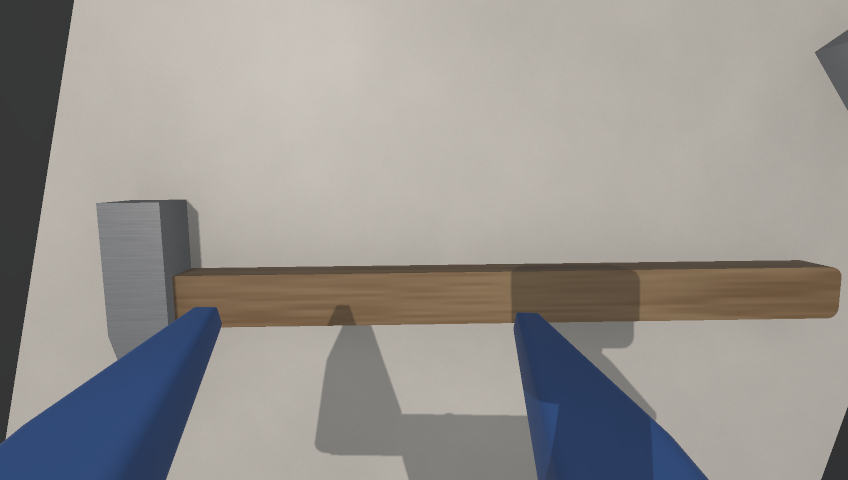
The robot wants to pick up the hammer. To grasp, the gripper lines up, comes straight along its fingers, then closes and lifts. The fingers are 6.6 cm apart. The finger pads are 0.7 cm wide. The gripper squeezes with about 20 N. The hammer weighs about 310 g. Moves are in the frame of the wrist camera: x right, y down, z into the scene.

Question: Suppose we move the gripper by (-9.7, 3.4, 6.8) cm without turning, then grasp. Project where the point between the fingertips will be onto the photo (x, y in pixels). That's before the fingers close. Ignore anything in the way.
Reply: (115, 384)

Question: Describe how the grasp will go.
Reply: The fingers miss it, and close on air.

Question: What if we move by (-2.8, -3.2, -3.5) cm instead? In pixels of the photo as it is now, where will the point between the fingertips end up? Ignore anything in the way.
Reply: (163, 149)

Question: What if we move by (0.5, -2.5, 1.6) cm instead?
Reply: (393, 211)

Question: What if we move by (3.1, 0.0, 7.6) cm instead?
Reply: (474, 287)

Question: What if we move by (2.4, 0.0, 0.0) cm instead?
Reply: (475, 318)
